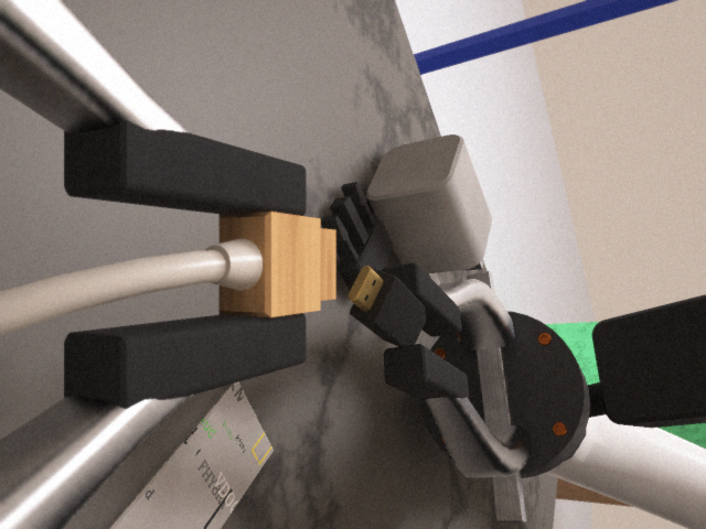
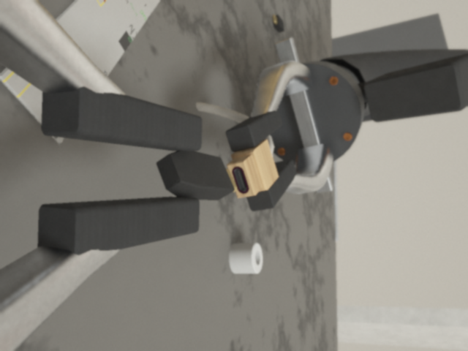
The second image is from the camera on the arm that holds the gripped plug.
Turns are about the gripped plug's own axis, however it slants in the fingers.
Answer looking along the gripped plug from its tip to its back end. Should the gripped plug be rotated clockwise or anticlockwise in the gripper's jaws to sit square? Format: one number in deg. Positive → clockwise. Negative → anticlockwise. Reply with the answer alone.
-30.0
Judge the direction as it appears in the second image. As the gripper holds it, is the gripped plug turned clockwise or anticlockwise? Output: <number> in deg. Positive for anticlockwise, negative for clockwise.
30.0
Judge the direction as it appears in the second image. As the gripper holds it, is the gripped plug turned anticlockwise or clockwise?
Anticlockwise
